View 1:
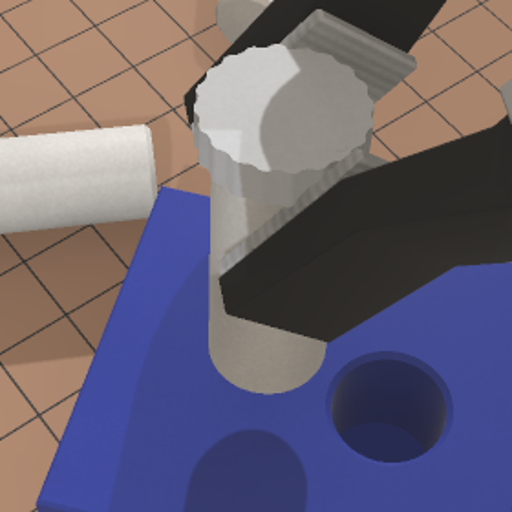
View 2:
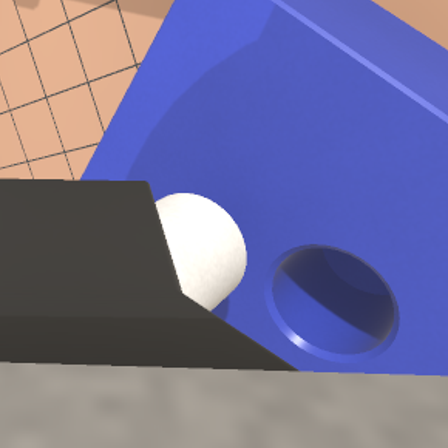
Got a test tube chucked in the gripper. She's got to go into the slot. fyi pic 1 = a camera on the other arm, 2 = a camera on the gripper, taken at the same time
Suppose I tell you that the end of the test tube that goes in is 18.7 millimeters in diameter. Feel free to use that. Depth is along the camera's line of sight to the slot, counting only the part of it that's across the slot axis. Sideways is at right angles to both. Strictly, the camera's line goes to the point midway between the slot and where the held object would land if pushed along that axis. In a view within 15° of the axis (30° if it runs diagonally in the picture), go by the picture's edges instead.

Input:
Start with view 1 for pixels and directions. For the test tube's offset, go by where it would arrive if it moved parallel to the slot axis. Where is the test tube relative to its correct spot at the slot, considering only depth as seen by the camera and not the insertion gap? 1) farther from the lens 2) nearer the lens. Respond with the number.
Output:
1
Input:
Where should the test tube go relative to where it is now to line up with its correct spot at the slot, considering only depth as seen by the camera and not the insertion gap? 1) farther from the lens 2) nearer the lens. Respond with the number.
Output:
2
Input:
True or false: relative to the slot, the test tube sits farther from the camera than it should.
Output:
True
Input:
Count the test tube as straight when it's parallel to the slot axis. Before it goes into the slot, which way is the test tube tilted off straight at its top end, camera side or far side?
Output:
Far side
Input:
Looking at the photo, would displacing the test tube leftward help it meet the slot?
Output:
No
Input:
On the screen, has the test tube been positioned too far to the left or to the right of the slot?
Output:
It has been positioned too far to the left.
